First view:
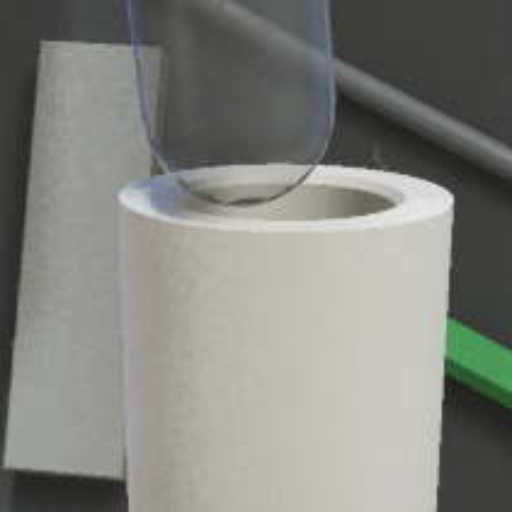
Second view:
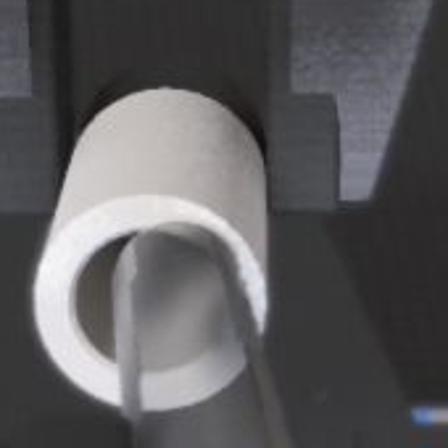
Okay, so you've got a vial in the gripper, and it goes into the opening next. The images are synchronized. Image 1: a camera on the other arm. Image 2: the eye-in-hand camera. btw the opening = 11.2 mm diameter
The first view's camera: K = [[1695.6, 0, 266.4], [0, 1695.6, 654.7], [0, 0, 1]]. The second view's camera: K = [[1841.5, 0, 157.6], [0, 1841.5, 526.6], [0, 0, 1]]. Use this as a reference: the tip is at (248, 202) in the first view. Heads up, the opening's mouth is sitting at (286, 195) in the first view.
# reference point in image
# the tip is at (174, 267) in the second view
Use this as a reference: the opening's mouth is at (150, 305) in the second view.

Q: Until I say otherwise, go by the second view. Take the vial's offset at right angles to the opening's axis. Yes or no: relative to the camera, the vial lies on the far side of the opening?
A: No
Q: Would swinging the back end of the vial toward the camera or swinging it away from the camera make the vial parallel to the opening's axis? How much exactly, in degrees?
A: 3° away
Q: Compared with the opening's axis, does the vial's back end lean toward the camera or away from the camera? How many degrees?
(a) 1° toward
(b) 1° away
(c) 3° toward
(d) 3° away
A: c
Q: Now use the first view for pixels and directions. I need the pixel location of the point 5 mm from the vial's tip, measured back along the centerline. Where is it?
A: (237, 97)
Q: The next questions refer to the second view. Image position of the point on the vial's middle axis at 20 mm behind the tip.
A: (192, 370)
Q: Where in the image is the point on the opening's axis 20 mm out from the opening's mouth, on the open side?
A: (132, 427)
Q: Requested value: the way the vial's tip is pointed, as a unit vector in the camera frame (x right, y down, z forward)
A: [-0.05, -0.45, 0.89]
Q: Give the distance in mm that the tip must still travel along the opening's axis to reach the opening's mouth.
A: 0 mm
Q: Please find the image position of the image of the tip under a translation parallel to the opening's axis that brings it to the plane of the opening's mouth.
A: (174, 265)
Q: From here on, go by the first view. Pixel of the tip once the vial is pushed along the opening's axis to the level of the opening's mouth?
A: (248, 207)
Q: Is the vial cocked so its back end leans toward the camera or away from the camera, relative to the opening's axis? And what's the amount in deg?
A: 3° toward
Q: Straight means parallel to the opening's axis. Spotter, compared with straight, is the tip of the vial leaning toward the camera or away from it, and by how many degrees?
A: Away from the camera, 3°
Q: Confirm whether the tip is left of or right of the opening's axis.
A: left
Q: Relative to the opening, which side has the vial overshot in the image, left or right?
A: Left
